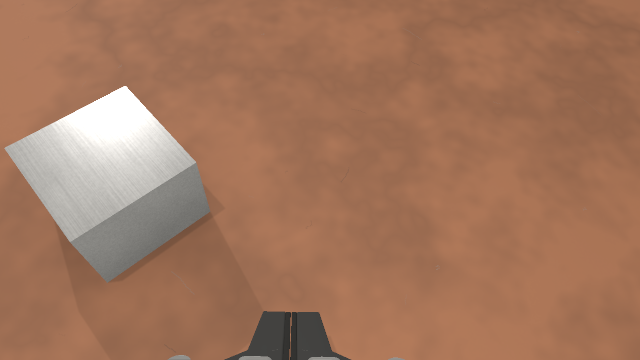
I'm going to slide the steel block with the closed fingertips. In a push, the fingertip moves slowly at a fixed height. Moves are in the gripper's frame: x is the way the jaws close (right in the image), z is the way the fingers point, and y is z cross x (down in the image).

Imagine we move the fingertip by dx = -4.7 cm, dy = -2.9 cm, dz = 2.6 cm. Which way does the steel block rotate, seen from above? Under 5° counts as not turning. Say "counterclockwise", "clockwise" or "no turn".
no turn
